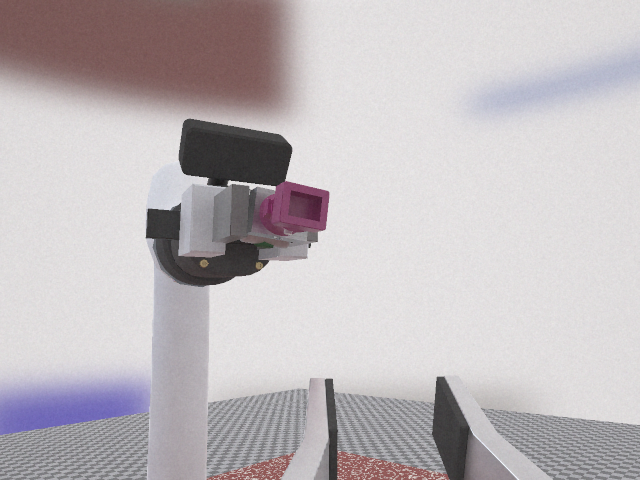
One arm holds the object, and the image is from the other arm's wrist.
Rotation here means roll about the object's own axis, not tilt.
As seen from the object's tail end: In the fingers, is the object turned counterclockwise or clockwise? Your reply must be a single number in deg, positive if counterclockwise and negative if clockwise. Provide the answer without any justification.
+6

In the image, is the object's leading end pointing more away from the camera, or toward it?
toward

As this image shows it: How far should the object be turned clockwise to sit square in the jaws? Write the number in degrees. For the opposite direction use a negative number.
-6

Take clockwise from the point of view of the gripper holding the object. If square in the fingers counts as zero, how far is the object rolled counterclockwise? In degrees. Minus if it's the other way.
+6

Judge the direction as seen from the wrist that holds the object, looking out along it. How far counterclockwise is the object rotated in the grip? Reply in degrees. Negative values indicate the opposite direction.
+6
